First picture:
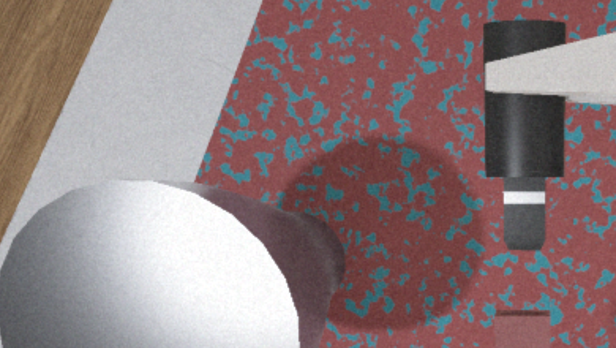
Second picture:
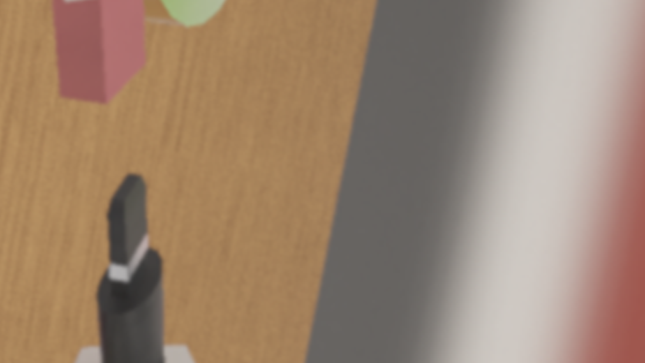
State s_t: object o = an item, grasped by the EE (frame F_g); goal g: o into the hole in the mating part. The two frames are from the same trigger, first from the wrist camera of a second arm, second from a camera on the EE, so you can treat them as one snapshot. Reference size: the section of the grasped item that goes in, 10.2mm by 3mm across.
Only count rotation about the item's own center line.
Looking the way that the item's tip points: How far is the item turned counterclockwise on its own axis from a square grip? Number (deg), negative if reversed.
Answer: 19
